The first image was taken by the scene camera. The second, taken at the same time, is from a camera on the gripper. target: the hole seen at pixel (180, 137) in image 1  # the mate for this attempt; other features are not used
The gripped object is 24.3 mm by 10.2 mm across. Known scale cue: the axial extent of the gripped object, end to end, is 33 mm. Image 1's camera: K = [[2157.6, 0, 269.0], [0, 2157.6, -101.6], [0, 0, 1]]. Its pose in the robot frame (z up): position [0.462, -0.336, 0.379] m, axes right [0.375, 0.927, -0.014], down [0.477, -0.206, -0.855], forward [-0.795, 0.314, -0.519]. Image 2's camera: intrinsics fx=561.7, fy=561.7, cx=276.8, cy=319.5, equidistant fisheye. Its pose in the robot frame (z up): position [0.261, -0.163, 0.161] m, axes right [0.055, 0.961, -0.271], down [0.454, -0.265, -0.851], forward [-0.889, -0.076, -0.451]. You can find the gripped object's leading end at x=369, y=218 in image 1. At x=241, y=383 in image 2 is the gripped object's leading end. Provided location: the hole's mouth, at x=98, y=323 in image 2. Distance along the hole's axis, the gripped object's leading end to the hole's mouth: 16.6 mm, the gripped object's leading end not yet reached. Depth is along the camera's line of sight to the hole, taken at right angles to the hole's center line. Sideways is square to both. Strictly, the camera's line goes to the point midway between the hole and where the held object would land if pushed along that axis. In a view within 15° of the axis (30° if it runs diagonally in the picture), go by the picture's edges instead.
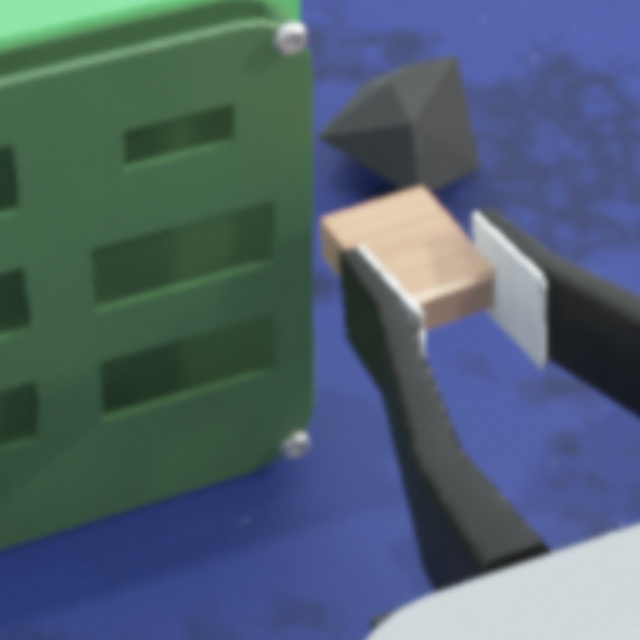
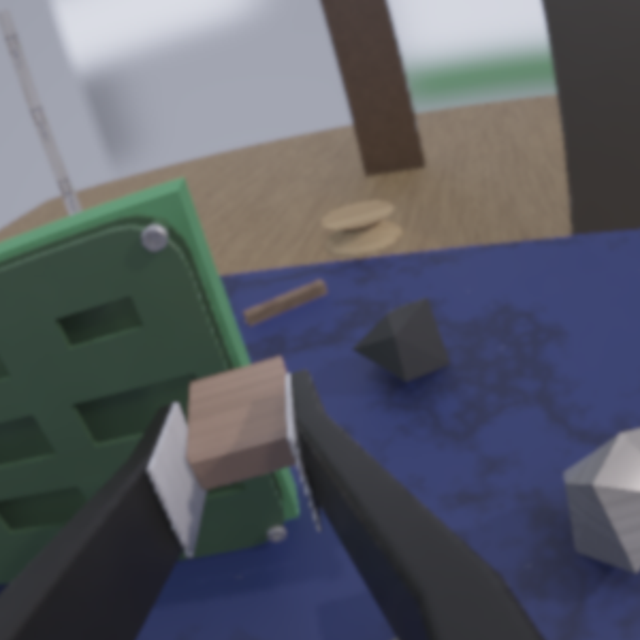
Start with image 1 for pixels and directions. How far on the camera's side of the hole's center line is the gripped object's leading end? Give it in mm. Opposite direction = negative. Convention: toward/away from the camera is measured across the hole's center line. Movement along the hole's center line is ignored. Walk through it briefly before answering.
Image 1: leading end at x=369, y=218, hole at x=180, y=137
Image 2: leading end at x=241, y=383, hole at x=98, y=323
Let g be the gap along the axis, d the offset away from image 1's camera, and s the offset to the right in image 1
s ≈ 23.9 mm
In image 1 it looks 35.4 mm out along the axis: 0.66 g + 0.75 d - 0.03 s = 35.4
In image 2 it looks 39.4 mm across the axis (right is positive): 0.95 d + 0.31 s = 39.4
Solving: g = 16.5 mm, d = 33.7 mm
Answer: -33.7

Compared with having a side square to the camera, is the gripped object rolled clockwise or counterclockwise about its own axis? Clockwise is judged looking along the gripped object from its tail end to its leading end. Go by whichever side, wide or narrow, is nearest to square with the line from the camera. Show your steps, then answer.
Across its leading end, its midline runs from x=321, y=233 to x=417, y=202
Square to the camera, that would run from x=328, y=253 to x=411, y=183
So it's rolled about 30° clockwise
Answer: clockwise

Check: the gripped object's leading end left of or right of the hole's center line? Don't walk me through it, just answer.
right
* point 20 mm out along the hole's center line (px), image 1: x=214, y=193
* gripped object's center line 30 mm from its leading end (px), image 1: x=438, y=301
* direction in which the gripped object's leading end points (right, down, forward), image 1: [-0.42, -0.44, 0.79]
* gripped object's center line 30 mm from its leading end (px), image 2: x=247, y=455
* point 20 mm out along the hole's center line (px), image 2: x=81, y=360
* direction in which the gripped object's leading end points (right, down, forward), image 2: [-0.10, -0.41, 0.91]
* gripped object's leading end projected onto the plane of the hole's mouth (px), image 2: x=241, y=351
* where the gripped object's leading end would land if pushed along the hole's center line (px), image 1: x=338, y=172
